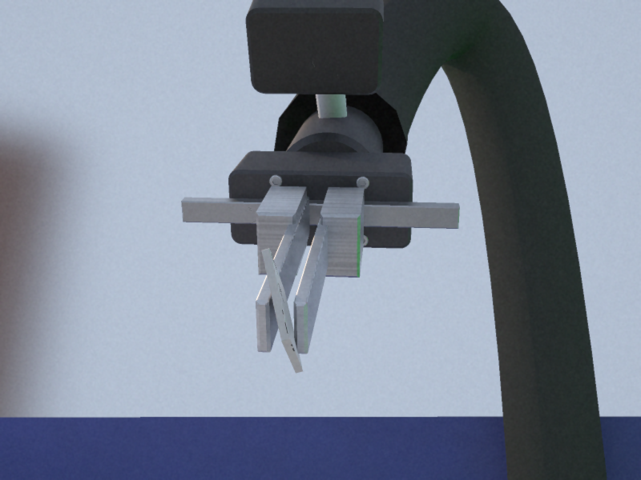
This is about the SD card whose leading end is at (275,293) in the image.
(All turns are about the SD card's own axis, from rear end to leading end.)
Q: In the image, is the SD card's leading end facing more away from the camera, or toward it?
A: Toward

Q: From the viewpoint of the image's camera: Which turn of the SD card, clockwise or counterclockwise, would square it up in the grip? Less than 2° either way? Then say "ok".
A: Clockwise

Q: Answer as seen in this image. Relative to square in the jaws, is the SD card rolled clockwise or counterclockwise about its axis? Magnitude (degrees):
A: 17° counterclockwise
